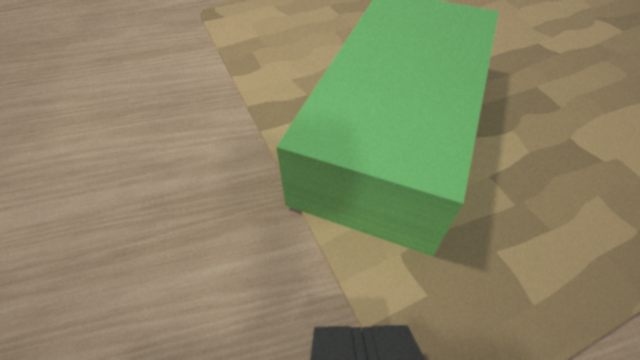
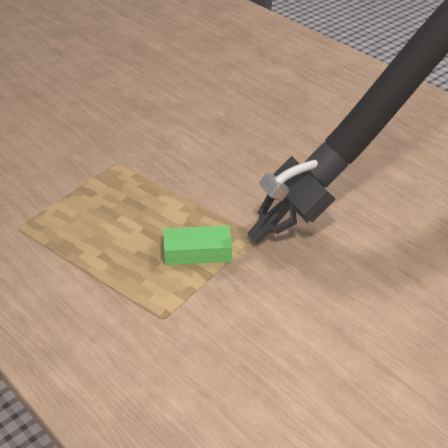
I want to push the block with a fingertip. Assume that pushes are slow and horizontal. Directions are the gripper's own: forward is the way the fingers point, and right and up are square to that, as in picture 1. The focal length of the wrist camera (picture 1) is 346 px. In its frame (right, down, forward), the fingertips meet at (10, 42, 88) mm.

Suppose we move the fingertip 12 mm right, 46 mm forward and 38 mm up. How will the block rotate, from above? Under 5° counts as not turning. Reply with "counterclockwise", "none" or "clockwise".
none

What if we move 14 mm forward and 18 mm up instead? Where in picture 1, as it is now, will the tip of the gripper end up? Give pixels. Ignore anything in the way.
(355, 257)

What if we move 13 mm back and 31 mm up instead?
(370, 255)
